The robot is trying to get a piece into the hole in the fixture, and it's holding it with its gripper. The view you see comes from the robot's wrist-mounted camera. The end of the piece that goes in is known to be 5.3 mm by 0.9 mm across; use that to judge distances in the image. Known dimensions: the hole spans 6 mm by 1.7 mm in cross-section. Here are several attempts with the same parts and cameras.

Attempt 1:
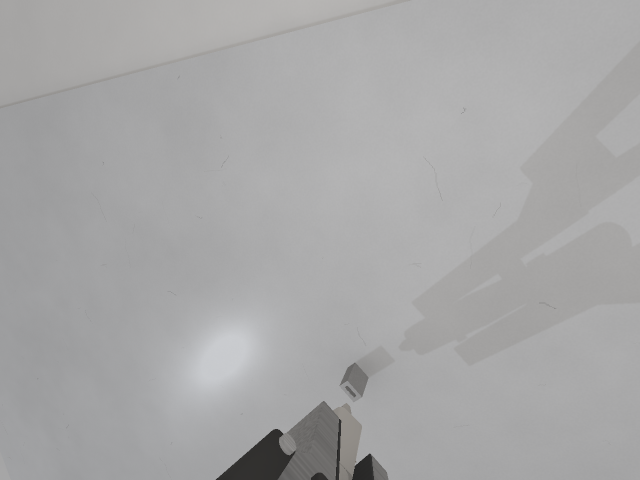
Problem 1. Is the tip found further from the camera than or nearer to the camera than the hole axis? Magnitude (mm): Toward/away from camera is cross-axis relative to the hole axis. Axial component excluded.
Further, 0.6 mm
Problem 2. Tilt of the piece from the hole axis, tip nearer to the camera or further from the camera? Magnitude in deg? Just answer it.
Nearer, 3°
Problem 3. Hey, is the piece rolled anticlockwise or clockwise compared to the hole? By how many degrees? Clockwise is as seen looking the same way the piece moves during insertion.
0°
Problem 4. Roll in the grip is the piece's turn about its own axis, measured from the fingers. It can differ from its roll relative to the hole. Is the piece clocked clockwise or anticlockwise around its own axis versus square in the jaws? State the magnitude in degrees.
0°
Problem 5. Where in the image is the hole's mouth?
x=350, y=391

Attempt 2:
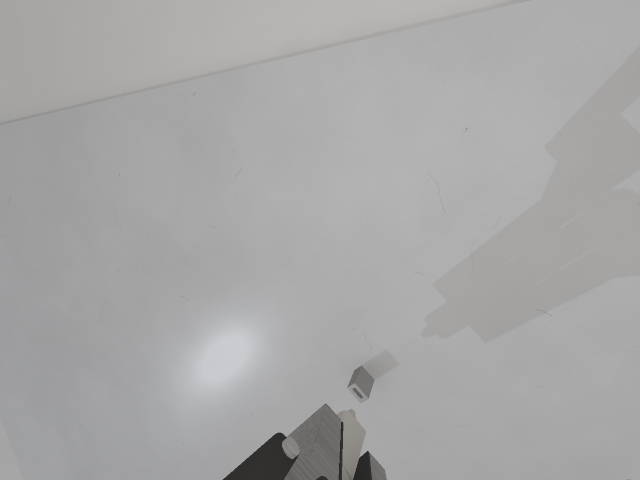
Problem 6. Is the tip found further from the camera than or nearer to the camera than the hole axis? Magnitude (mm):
Nearer, 3.4 mm
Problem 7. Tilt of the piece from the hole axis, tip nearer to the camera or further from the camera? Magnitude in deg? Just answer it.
0°
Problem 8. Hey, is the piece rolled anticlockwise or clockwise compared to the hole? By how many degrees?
0°
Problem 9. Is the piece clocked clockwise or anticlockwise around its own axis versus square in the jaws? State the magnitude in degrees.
0°
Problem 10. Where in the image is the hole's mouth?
x=357, y=393

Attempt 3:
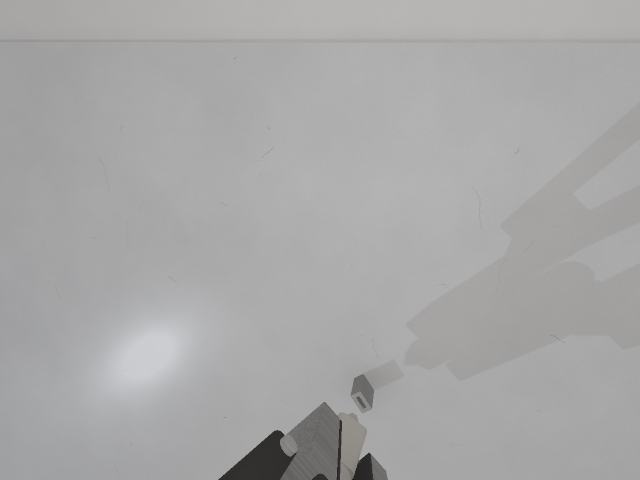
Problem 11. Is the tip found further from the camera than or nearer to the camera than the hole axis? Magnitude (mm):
Further, 1.3 mm
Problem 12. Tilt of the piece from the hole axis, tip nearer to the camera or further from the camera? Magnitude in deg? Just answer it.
Nearer, 2°
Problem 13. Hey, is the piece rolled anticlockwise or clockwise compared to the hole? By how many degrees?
Anticlockwise, 29°
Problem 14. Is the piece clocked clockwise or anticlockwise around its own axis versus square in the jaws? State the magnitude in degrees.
Anticlockwise, 19°
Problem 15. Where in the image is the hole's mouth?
x=361, y=402

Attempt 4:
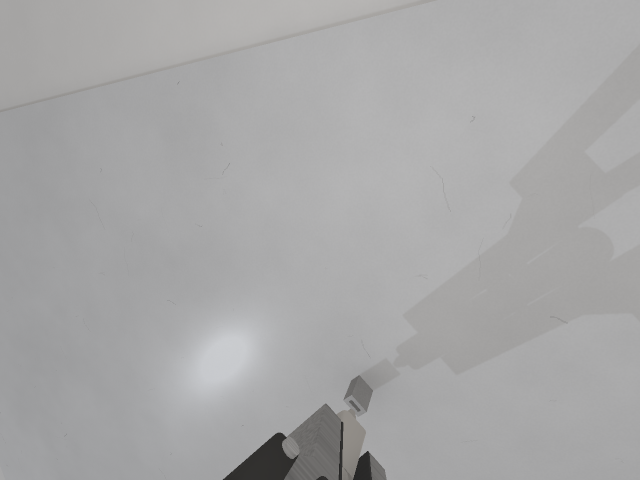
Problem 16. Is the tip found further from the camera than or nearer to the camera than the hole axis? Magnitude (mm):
0.0 mm
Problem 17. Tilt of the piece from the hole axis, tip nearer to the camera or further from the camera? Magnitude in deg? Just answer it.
0°
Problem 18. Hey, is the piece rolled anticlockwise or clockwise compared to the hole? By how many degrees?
0°
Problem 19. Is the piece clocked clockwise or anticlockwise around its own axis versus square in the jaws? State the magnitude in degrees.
0°
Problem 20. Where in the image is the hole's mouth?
x=354, y=406

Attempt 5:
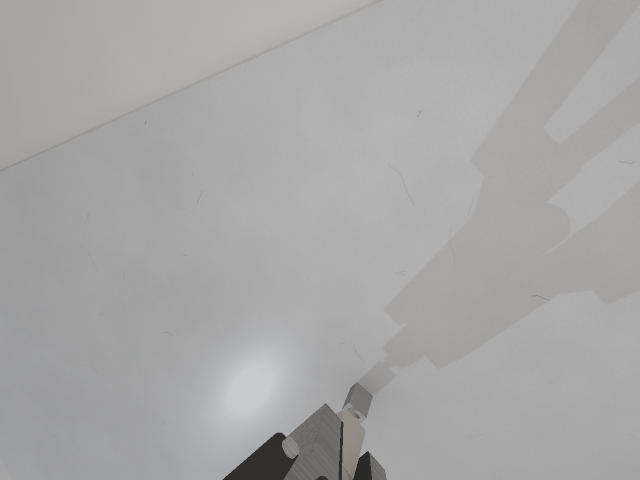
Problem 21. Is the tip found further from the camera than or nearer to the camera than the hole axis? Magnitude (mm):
Nearer, 2.0 mm
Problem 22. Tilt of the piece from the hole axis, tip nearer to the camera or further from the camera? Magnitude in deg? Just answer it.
Nearer, 1°
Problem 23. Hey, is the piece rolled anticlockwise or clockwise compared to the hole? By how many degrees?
Clockwise, 9°
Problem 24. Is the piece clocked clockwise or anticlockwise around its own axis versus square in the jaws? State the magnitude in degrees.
0°
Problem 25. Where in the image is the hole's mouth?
x=354, y=413
